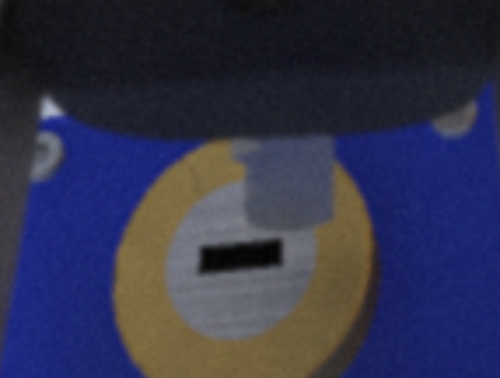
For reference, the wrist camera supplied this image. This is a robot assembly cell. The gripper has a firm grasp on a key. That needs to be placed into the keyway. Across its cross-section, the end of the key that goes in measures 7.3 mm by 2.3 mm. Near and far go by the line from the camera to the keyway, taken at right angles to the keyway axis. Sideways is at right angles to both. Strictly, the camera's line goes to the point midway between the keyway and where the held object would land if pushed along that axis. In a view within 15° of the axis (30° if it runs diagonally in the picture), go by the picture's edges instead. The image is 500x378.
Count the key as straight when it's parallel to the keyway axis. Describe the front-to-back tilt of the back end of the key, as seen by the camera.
Leaning toward the camera

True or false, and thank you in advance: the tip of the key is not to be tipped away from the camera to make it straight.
True

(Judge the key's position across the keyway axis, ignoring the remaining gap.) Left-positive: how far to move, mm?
5 mm

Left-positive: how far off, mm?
-5 mm

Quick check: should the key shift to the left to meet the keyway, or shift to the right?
It should shift to the left.

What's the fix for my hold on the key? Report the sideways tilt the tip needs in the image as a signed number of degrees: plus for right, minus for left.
4°

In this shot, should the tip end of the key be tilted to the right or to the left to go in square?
It should be tilted to the right.
